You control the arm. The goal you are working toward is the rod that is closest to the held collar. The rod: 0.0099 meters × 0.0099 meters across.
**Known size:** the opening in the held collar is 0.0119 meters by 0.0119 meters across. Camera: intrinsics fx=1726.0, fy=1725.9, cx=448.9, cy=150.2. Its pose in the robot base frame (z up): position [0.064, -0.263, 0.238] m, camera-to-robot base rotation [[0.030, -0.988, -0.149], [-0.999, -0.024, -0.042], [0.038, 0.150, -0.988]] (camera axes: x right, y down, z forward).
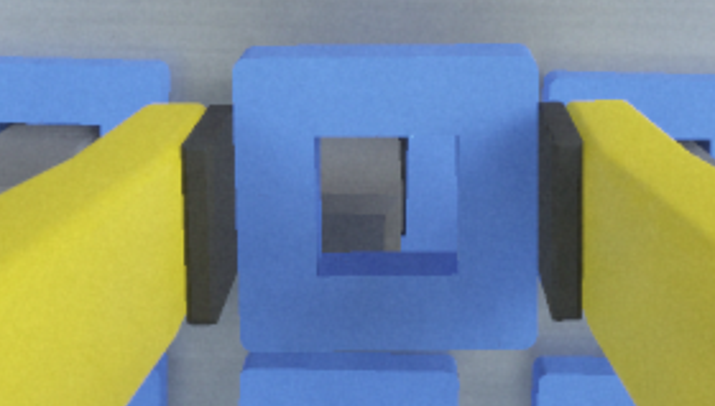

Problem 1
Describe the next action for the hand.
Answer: Swing the held collar's rear end 2.4° toward the top of the picture, pivoting on its leading end. Roll it 2.1° clockwise, as seen from its rear end. Move the held collar 3.8 mm to the left and 7.0 mm toward the bottom of the picture. Then guide it straight on.

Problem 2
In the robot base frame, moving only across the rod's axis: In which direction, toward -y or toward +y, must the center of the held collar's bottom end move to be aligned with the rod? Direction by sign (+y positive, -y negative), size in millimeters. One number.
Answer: 3.6

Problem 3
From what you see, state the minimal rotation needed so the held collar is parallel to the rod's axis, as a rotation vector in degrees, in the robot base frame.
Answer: [1, 2, 0]

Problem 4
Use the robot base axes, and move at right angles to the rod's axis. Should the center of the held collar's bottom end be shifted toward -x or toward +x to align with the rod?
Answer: -x

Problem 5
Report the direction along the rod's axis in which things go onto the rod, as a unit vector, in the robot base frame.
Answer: [0.00, 0.00, -1.00]

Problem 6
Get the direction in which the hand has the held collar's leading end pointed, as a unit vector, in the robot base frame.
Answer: [0.04, -0.02, -1.00]

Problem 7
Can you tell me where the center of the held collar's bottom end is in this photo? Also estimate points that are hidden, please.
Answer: [388, 185]

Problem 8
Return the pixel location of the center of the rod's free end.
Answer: [347, 249]

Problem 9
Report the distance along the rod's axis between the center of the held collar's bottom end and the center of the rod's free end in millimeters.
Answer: Unclear from nearly end-on: probably 0 to 10 mm. A look from the side would help.

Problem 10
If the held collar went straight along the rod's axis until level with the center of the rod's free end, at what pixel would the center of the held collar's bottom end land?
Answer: [388, 174]

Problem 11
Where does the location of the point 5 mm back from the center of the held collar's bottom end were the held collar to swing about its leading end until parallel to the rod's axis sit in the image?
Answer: [388, 196]
